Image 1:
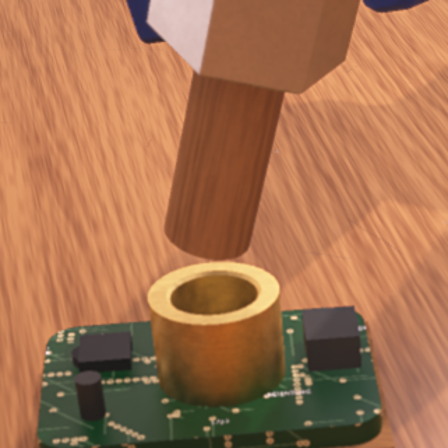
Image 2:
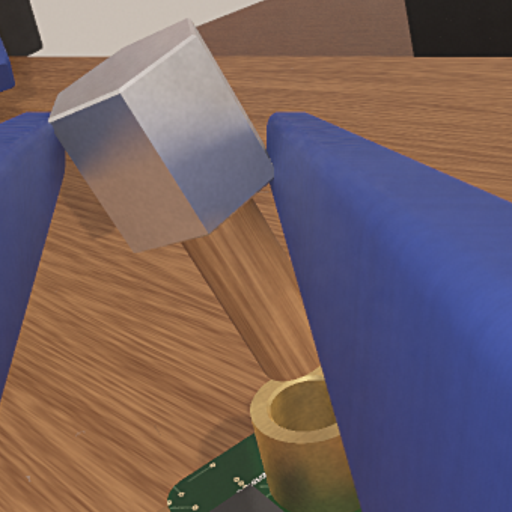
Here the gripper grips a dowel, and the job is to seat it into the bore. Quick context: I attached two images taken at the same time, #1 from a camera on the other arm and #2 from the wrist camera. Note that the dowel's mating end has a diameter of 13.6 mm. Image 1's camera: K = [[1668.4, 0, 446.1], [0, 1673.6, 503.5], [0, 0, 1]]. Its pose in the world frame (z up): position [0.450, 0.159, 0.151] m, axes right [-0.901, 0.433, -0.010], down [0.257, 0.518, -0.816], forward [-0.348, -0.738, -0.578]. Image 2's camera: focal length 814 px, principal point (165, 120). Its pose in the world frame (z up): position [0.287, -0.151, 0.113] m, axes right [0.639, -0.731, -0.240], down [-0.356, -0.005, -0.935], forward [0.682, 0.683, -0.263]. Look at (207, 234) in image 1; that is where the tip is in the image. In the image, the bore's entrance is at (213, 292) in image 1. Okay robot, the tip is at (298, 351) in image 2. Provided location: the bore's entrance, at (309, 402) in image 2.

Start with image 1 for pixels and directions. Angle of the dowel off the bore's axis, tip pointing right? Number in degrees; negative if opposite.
-15
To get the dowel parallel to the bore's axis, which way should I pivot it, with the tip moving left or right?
right
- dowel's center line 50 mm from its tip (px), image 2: (148, 110)
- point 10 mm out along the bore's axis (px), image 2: (298, 352)
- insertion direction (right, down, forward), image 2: [0.24, 0.93, 0.26]
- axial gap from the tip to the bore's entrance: 10 mm
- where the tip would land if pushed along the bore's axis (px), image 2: (309, 401)
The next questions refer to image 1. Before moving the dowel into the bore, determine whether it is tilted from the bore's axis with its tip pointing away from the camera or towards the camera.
away
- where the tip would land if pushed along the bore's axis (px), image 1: (213, 292)
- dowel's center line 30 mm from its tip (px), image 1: (243, 62)
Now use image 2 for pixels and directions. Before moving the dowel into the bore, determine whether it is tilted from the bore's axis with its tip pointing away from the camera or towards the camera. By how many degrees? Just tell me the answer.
away, 2 degrees
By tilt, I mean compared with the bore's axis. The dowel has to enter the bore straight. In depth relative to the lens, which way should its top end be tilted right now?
Away from the lens
